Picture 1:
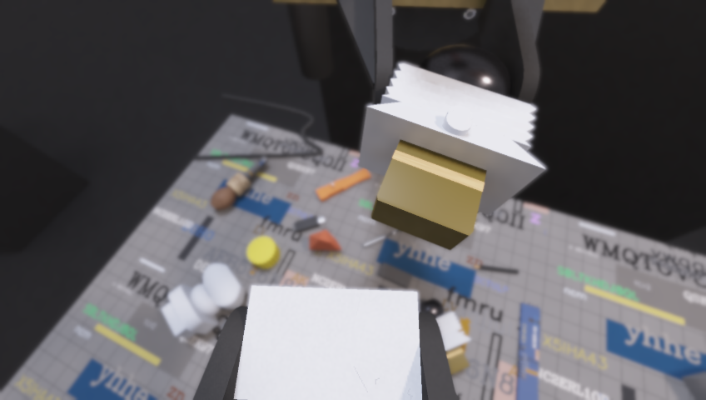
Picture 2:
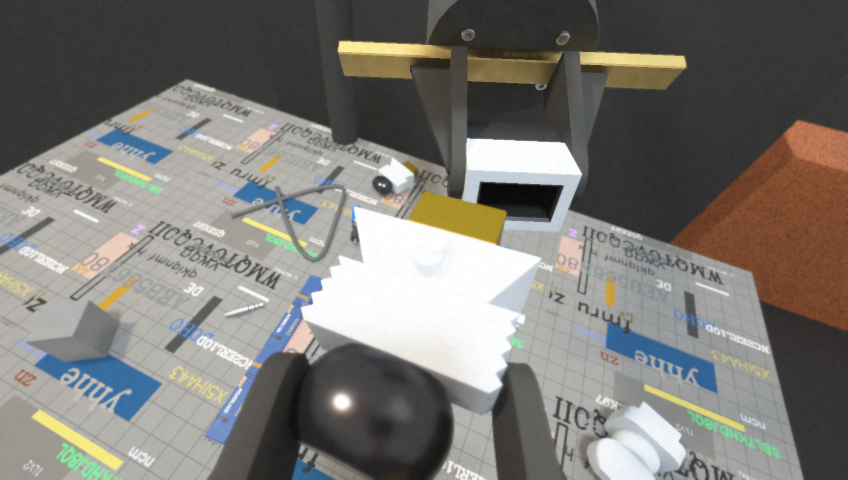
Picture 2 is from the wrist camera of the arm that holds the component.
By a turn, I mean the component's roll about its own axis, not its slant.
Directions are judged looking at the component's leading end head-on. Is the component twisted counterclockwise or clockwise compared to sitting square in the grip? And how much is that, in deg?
clockwise, 3°
